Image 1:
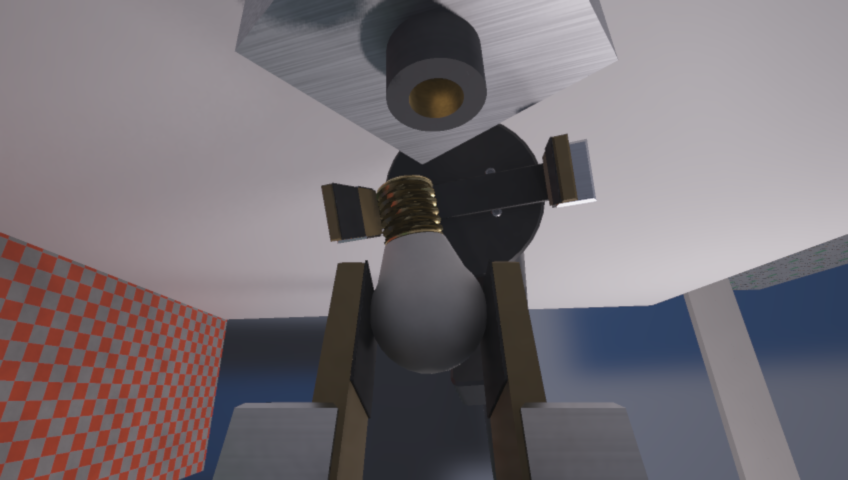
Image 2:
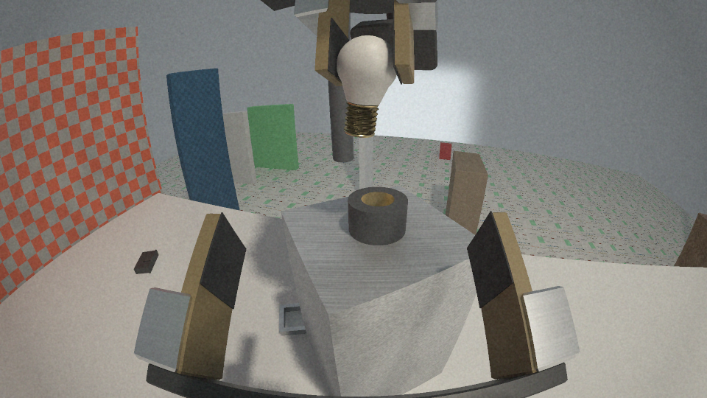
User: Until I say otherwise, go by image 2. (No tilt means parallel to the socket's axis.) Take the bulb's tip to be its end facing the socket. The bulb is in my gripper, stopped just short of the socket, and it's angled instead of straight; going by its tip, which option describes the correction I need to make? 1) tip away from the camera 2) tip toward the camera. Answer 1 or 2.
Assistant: 2

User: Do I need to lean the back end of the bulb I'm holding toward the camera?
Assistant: No.

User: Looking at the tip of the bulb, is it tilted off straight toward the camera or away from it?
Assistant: Away

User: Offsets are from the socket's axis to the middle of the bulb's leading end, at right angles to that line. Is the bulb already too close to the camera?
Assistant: No

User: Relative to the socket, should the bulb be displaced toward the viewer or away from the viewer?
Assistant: Toward the viewer

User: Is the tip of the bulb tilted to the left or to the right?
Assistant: The tip is tilted to the left.

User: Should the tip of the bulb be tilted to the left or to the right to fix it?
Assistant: The tip should be tilted to the right.

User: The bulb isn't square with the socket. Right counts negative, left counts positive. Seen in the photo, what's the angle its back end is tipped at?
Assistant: -8°

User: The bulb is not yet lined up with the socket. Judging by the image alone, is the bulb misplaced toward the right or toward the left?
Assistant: Toward the left

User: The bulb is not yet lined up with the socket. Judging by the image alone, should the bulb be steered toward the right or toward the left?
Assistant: Toward the right

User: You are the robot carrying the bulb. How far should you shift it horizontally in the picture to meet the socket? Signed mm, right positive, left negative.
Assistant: +8 mm
